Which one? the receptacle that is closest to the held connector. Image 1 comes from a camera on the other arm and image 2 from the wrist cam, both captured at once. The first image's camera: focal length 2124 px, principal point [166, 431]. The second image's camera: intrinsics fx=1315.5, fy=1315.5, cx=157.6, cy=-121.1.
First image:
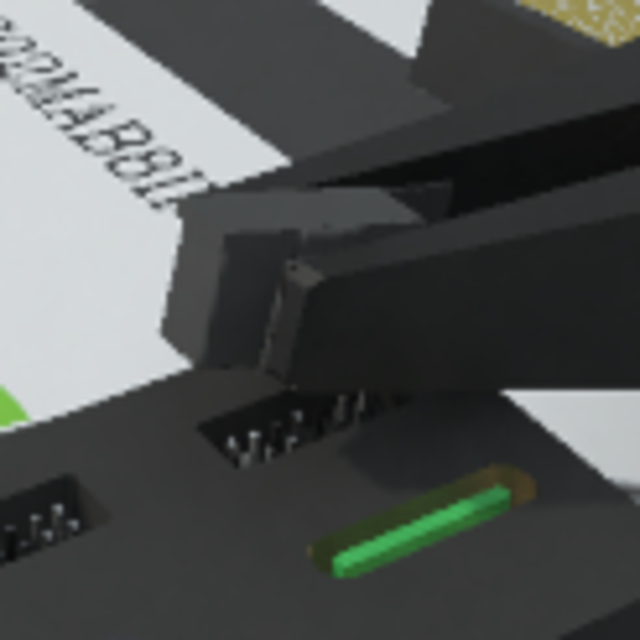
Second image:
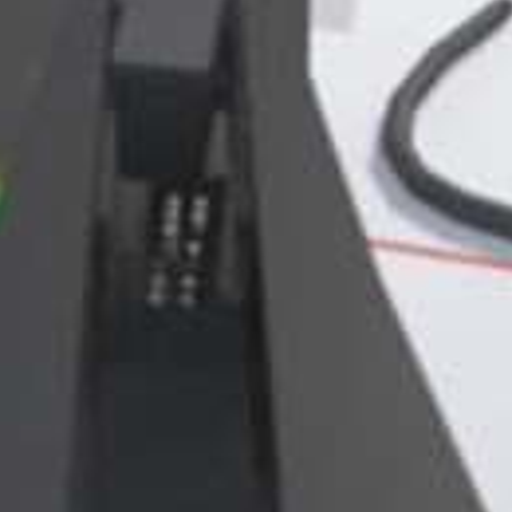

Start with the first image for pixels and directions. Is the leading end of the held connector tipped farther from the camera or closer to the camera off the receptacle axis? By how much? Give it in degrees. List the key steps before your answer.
If it were straight, the held connector would be seen about 54° from end-on
It's seen about 65° from end-on
Its rear end leans 65 - 54 = 11° farther from the camera, so its leading end points closer to the camera
So: Closer, 11°
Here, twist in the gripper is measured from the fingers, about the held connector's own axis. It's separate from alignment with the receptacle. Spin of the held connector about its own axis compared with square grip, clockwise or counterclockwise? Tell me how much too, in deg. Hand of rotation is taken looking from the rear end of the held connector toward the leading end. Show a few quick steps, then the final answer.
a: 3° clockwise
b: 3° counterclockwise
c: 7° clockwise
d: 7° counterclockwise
Across its leading end, its midline runs from [176, 353] to [360, 335]
Square in the fingers, that would run from [185, 360] to [351, 329]
So it's rolled about 7° clockwise
So: c
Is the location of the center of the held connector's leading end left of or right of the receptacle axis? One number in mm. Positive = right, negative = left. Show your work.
Leading end at [271, 344], receptacle at [307, 412]
Gap along the axis ≈ 11.8 mm
Pushed straight in, it lands at [265, 431]
Its miss has a component of 40.8 px left
Scale that way ≈ 9.13 px/mm
Offset = 40.8 / 9.13 = 4.5 mm
So: -4.5
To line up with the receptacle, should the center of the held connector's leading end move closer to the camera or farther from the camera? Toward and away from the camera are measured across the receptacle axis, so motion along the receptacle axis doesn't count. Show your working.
The first image: leading end at [271, 344], receptacle at [307, 412]
The second image: leading end at [176, 105], receptacle at [179, 234]
Let g be the gap along the axis, d the offset away from the first image's camera, and s the offset to the right in the first image
s ≈ -4.5 mm
In the first image it looks 6.8 mm out along the axis: 0.79 g + 0.62 d + 0.01 s = 6.8
In the second image it looks 13.1 mm out along the axis: 0.85 g - 0.37 d - 0.38 s = 13.1
Solving: g = 11.7 mm, d = -3.9 mm
So: Farther
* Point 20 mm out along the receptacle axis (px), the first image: [320, 261]
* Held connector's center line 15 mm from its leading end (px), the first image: [302, 214]
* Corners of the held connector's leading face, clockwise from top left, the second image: [153, 31], [228, 38], [203, 190], [117, 181]
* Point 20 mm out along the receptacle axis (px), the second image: [171, 57]
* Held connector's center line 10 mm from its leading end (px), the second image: [176, 29]
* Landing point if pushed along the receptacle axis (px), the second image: [180, 203]
